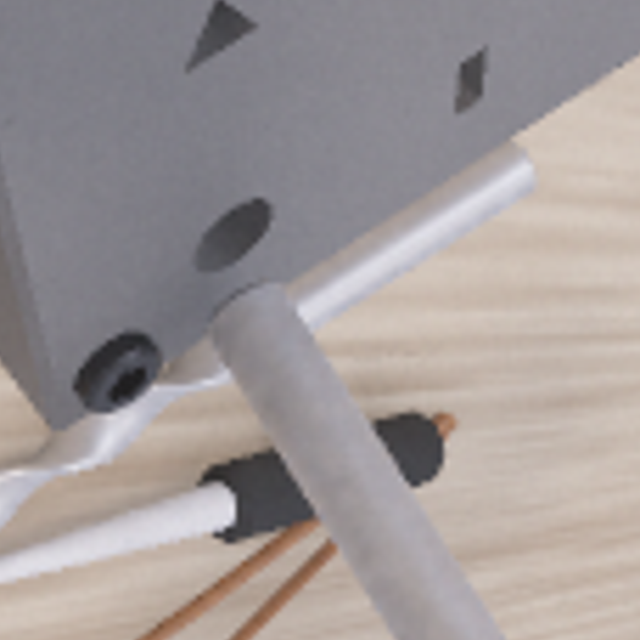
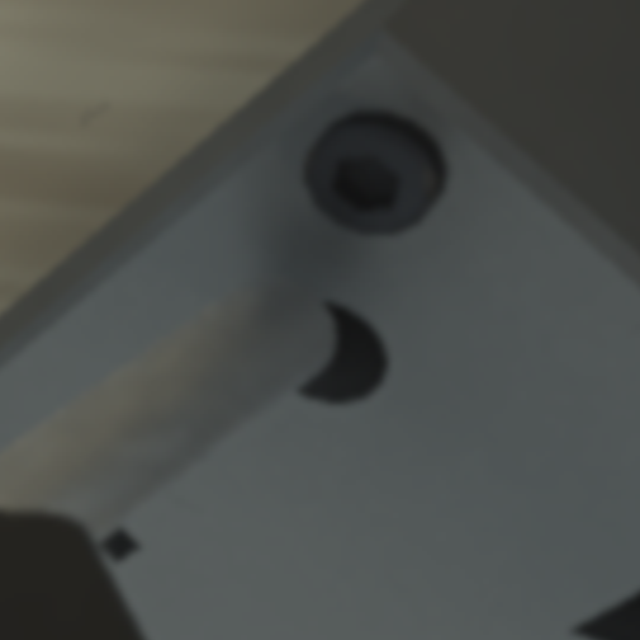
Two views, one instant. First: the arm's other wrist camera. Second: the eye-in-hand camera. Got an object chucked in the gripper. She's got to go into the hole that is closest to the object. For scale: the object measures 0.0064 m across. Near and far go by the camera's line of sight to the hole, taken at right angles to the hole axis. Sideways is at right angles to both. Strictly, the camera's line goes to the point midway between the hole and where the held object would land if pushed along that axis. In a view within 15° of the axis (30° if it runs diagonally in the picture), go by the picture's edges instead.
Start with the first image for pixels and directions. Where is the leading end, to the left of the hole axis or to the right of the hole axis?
left

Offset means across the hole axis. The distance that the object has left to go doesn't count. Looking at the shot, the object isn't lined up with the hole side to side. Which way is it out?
Left

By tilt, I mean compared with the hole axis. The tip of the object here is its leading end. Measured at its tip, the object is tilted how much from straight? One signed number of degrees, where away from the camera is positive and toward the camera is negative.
-6°

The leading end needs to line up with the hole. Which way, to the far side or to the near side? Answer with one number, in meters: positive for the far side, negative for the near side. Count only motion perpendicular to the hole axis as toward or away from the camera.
-0.0023

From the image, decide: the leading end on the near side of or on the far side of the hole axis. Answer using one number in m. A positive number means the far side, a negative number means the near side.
0.0023

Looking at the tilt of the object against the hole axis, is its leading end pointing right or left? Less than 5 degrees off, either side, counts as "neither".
right

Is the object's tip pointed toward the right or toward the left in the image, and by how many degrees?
Toward the right, 7°
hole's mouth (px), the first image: (233, 236)
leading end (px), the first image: (239, 303)
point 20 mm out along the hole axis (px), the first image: (404, 439)
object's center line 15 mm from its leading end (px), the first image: (347, 476)
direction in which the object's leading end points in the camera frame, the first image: [-0.48, -0.85, 0.24]
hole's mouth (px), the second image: (324, 352)
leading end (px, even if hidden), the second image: (282, 325)
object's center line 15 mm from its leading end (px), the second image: (151, 421)
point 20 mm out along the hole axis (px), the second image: (173, 541)
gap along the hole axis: 0.0031 m
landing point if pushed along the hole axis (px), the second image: (304, 297)
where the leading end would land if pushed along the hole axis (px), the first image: (214, 274)

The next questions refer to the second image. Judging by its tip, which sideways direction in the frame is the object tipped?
Right
